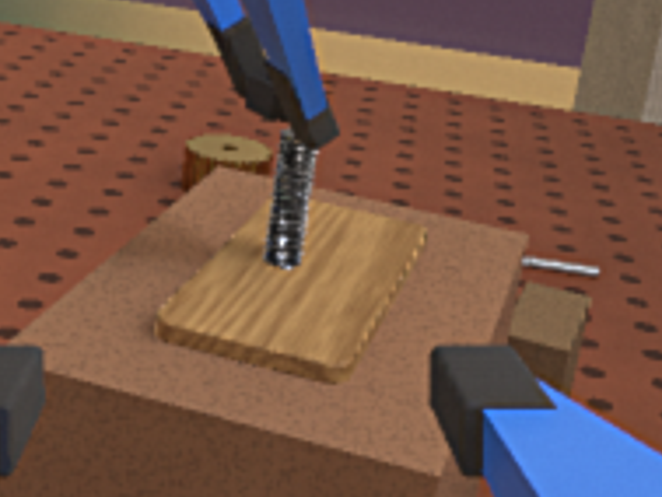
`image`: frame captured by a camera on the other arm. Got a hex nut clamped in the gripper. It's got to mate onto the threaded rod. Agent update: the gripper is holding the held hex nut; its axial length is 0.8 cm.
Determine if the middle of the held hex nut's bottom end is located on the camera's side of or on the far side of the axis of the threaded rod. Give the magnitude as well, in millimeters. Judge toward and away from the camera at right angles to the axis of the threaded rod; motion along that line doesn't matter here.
Can't tell exactly from this view: somewhere between 0.0 mm and 13.0 mm to the far side. A closer look or another angle would help.
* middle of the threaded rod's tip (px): (299, 133)
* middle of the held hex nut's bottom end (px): (279, 112)
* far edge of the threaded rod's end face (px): (300, 128)
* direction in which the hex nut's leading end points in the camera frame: [-0.17, 0.93, 0.31]
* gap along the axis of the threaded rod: 3.6 mm
